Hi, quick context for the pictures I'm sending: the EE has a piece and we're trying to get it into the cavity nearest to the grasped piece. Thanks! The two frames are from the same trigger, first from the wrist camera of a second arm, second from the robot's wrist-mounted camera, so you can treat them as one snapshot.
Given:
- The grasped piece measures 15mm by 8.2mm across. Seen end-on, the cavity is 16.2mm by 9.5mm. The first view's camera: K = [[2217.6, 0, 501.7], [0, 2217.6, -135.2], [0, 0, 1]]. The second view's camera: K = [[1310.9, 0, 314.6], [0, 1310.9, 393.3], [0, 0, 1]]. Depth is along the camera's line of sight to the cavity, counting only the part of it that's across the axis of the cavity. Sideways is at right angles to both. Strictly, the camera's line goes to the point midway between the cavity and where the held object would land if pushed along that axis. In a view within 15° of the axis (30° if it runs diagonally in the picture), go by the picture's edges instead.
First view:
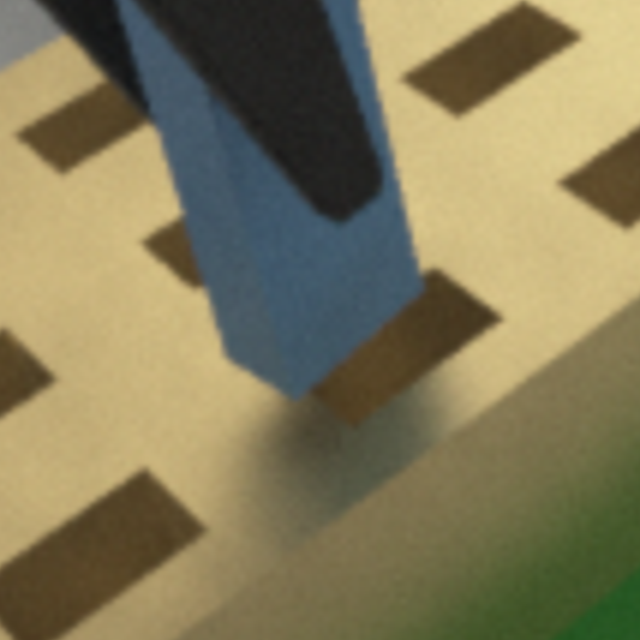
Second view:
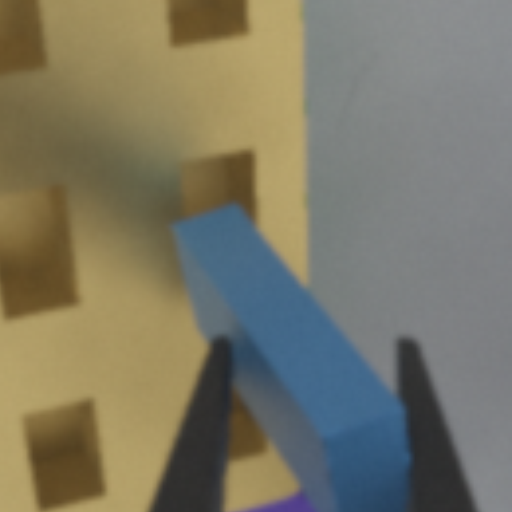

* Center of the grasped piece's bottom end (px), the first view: (326, 325)
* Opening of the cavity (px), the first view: (395, 344)
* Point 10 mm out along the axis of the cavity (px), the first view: (373, 255)
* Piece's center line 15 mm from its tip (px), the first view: (290, 187)
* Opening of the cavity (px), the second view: (221, 215)
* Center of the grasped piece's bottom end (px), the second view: (215, 266)
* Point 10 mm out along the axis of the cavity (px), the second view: (249, 252)
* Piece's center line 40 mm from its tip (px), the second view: (349, 450)
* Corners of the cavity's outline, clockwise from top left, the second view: (179, 162), (254, 147), (260, 265), (189, 281)
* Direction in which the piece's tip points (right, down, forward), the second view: [-0.39, -0.53, 0.76]
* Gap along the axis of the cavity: 4 mm
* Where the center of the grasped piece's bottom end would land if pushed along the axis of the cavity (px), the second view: (205, 252)
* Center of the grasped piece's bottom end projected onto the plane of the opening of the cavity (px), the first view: (335, 359)
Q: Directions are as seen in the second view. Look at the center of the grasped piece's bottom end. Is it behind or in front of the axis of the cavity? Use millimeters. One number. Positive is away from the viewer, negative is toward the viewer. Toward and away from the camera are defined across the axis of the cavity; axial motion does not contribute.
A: 3
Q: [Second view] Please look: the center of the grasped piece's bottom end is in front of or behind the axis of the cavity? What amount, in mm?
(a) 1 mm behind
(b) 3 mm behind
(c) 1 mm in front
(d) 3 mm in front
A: b
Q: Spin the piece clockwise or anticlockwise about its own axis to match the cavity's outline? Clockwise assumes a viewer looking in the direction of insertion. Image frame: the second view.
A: Clockwise
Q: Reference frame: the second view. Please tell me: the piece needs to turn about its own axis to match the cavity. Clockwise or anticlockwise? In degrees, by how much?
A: Clockwise, 8°
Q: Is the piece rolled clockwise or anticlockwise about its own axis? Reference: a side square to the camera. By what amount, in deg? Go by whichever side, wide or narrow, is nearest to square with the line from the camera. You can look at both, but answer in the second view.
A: Clockwise, 20°
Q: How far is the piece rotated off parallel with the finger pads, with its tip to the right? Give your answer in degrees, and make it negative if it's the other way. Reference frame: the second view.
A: -23
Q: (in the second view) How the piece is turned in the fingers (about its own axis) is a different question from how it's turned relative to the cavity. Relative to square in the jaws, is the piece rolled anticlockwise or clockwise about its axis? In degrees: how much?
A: Anticlockwise, 9°
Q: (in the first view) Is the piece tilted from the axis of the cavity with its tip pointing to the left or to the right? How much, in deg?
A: 0°
